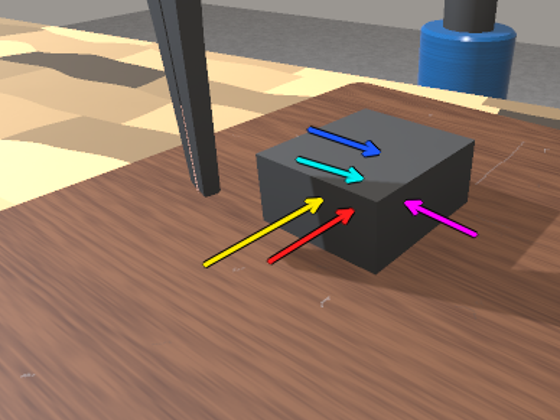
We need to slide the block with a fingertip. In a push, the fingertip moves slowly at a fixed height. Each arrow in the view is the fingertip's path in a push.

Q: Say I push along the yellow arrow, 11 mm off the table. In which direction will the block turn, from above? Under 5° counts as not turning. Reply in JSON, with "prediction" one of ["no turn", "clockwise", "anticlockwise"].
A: {"prediction": "clockwise"}
